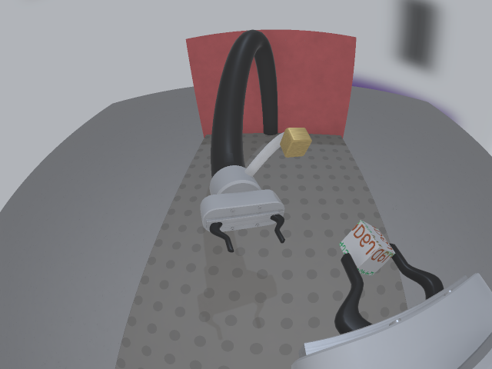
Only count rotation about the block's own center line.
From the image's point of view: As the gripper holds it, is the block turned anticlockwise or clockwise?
Clockwise
